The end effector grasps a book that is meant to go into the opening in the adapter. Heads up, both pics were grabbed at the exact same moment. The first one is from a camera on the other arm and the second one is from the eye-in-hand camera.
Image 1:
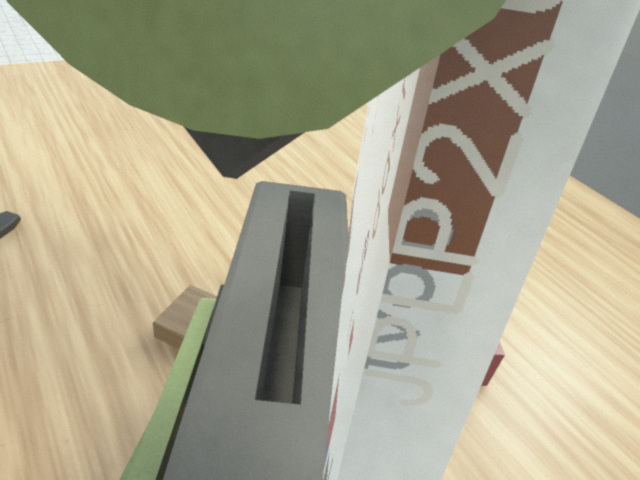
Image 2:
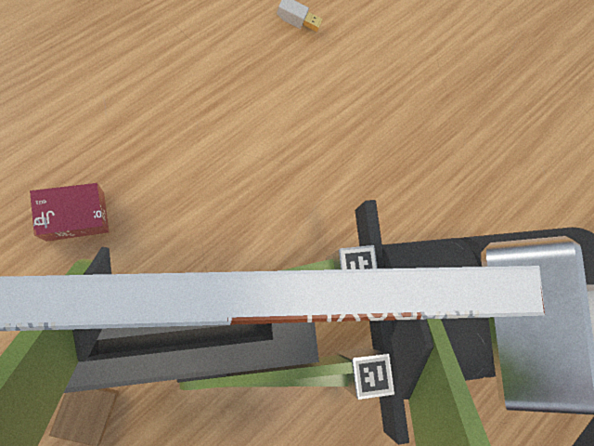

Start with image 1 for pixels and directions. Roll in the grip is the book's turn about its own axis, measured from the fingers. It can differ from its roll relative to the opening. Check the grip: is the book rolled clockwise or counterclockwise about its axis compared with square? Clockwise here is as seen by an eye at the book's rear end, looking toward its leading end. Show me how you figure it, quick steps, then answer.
Across its leading end, its midline runs from [344, 298] to [382, 304]
Square in the fingers, that would run from [345, 296] to [382, 306]
So it's rolled about 9° counterclockwise
Answer: Counterclockwise
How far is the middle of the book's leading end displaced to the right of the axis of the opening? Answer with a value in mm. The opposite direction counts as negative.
+14.5
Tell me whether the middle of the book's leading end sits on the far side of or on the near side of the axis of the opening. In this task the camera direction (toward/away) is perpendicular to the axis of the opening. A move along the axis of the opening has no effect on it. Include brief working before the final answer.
Leading end at [363, 301], opening at [293, 266]
Gap along the axis ≈ 21.0 mm
Pushed straight in, it lands at [343, 391]
Its miss has a component of 113.3 px to the near side
Scale that way ≈ 3.03 px/mm
Offset = 113.3 / 3.03 = 37.4 mm
Answer: Near side
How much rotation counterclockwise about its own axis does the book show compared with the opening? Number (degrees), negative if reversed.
-5
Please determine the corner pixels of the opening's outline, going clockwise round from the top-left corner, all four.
[289, 190], [314, 193], [301, 404], [254, 400]
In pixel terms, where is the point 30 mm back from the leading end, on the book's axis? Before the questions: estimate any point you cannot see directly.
[403, 120]
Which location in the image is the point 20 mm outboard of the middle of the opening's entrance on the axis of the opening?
[302, 193]
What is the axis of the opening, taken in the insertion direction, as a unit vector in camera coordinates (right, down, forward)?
[-0.13, 0.85, 0.51]
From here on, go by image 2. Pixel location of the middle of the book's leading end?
[260, 303]
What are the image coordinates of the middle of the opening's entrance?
[171, 341]
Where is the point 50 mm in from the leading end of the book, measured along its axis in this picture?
[258, 301]
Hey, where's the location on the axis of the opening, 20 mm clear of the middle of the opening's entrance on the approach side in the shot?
[160, 345]
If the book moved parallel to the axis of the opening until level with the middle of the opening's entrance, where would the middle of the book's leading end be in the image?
[260, 303]
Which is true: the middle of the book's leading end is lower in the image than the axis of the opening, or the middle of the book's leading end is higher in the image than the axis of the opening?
Higher
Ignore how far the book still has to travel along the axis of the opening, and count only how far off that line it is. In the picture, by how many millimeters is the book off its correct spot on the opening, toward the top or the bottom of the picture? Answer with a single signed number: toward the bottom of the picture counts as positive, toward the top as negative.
-15.7 mm
